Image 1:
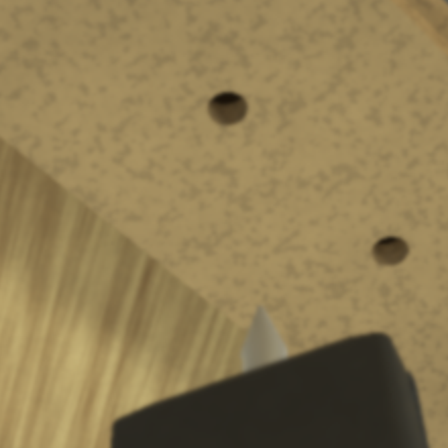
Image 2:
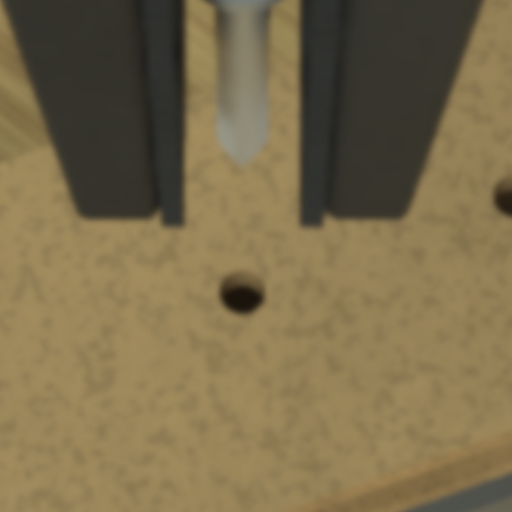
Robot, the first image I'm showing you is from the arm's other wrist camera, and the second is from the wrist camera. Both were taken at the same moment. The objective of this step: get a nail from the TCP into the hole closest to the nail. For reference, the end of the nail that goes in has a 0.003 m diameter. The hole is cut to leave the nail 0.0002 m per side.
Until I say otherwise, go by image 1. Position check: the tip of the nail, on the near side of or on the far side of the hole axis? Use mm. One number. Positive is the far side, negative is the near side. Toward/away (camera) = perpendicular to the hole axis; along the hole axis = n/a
-0.4

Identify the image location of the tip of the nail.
[260, 307]

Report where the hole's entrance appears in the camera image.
[227, 108]

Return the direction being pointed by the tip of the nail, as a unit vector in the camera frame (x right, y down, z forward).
[-0.05, -0.56, 0.83]

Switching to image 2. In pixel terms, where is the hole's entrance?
[242, 292]

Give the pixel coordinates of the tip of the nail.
[242, 164]

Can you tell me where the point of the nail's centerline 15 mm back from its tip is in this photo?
[242, 54]

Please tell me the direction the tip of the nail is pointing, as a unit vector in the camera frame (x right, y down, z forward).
[0.00, 0.18, 0.98]

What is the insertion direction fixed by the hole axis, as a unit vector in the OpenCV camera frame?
[0.00, 0.18, 0.98]

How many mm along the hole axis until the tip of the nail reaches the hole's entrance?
25.5 mm

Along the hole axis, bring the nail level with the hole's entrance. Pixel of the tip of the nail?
[242, 308]

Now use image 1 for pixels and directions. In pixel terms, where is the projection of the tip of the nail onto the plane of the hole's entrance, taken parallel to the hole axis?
[241, 103]
